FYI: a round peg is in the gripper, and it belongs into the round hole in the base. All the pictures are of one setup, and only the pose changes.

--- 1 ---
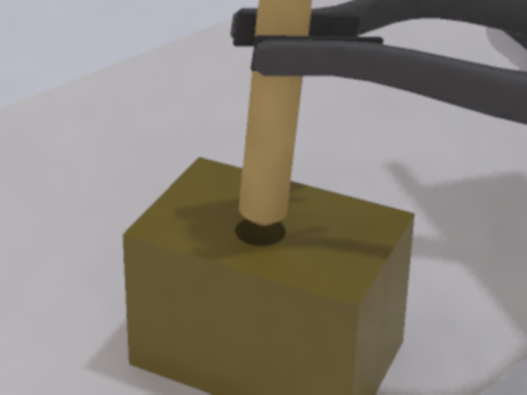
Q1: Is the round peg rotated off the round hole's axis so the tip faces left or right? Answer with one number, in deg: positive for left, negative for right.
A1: 4

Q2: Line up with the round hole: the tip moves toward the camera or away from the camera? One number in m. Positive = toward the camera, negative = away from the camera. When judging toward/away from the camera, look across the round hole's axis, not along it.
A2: 0.0029

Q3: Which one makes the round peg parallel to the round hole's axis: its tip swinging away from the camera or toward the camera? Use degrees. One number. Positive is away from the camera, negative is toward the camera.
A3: 0

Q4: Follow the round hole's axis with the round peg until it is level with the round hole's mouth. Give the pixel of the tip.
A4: (262, 223)

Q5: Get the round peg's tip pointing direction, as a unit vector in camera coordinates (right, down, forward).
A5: [-0.06, 0.89, 0.45]

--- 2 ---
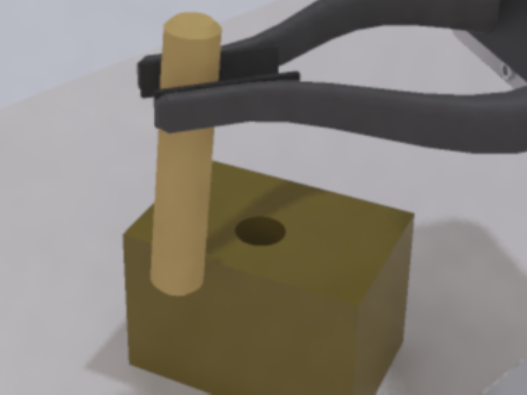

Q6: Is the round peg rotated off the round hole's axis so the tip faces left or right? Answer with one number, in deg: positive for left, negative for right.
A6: 4

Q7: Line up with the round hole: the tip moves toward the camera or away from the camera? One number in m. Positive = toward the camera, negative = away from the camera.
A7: -0.0230

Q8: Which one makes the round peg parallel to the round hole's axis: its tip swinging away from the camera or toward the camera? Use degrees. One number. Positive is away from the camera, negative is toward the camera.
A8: 2

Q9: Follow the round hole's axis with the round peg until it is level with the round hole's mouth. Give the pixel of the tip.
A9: (176, 292)

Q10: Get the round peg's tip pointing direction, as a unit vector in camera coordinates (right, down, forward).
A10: [-0.06, 0.91, 0.42]

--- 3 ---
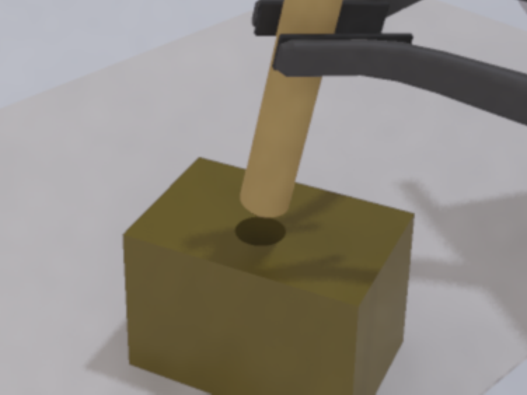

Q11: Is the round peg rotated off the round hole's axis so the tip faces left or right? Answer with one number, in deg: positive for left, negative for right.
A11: 10

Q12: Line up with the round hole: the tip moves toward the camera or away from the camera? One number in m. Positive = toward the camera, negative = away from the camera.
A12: -0.0031

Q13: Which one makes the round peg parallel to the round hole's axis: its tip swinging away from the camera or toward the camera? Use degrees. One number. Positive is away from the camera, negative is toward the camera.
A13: -6

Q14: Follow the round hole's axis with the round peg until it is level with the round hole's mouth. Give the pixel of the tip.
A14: (262, 238)

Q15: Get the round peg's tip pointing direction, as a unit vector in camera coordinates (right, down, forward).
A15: [-0.15, 0.83, 0.54]
